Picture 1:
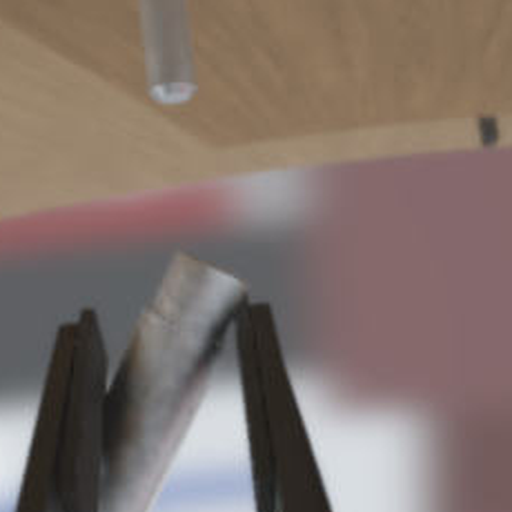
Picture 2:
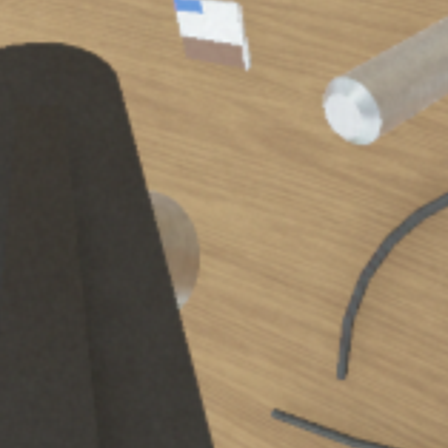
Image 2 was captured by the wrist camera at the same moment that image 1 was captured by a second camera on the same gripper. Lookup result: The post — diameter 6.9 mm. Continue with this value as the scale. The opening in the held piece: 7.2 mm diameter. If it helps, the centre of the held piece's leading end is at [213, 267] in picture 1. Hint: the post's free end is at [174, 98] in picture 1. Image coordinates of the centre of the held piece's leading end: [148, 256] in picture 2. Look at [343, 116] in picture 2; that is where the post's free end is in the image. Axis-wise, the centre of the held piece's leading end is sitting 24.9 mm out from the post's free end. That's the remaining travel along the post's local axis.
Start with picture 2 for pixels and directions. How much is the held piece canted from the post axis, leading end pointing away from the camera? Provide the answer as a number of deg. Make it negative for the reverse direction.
25
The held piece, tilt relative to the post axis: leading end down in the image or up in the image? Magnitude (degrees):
18° down
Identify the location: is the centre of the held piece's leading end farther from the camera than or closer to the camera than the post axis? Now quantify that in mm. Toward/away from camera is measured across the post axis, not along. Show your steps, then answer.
Picture 2: leading end at [148, 256], post at [343, 116]
Picture 1: leading end at [213, 267], post at [174, 98]
Let g be the gap along the axis, d the offset away from picture 2's camera, and s the offset downward in picture 2
s ≈ 1.8 mm
In picture 2 it looks 19.8 mm out along the axis: 0.74 g + 0.68 d - 0.01 s = 19.8
In picture 1 it looks 2.9 mm across the axis (right is positive): 0.82 d + 0.57 s = 2.9
Solving: g = 24.7 mm, d = 2.3 mm
Final answer: 2.3 mm farther
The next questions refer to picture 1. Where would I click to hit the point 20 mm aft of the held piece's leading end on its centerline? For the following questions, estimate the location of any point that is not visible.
[154, 396]
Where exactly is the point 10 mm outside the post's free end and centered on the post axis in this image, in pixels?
[181, 164]
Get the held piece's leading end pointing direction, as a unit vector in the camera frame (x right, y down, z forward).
[0.41, -0.90, -0.13]
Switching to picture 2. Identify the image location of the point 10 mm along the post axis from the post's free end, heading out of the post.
[272, 158]
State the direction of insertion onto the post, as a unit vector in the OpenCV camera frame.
[0.77, -0.45, 0.46]
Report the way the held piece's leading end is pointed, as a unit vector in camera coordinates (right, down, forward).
[0.67, -0.02, 0.74]
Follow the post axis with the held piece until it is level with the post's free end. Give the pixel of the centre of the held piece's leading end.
[339, 140]
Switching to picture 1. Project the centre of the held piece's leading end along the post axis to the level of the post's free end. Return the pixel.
[194, 95]
